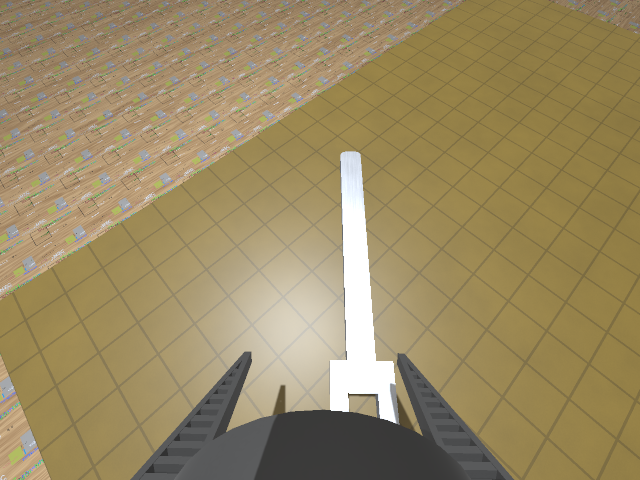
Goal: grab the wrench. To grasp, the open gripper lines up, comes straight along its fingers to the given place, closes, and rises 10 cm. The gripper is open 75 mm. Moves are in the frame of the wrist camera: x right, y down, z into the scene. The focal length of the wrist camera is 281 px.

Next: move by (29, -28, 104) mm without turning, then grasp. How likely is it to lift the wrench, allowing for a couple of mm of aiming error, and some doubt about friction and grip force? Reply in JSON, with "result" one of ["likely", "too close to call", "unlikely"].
{"result": "likely"}
